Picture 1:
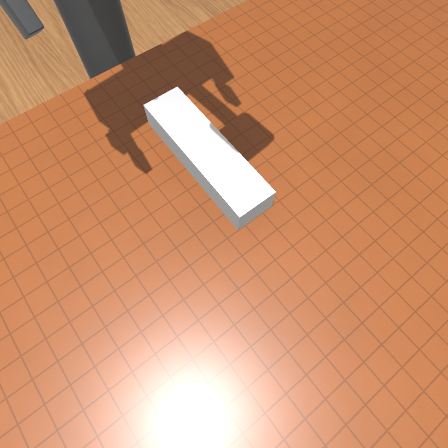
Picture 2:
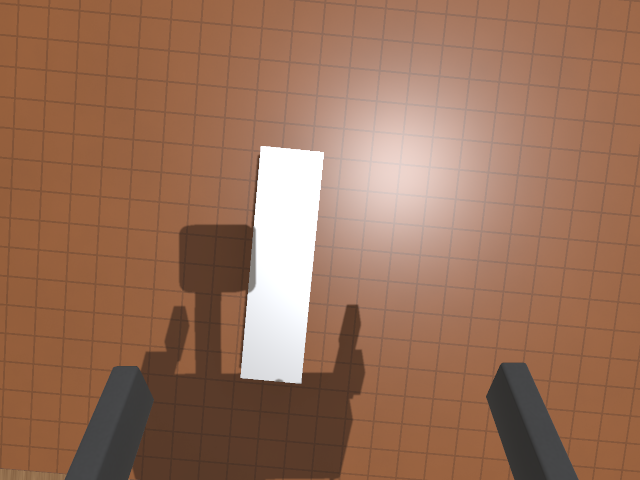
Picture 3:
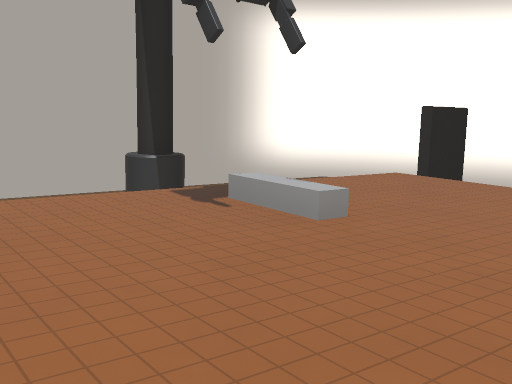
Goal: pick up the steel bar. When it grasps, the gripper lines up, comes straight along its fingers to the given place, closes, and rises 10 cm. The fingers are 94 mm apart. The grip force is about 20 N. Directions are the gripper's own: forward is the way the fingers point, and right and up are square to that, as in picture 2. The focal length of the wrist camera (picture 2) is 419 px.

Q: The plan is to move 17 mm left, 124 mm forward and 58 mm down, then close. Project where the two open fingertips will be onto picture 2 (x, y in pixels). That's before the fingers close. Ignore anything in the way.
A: [210, 250] and [369, 249]

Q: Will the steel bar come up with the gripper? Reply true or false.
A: true

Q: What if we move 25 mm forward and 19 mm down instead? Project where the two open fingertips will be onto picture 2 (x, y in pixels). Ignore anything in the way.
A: [184, 348] and [454, 345]

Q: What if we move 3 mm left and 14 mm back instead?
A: [117, 435] and [499, 431]

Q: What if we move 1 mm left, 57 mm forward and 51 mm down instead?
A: [213, 333] and [419, 331]

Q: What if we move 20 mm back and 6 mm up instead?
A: [114, 446] and [526, 442]

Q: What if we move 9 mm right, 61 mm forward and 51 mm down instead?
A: [237, 326] and [440, 324]

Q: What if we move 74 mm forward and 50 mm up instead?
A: [177, 101] and [457, 99]

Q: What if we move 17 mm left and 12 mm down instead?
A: [100, 407] and [423, 404]
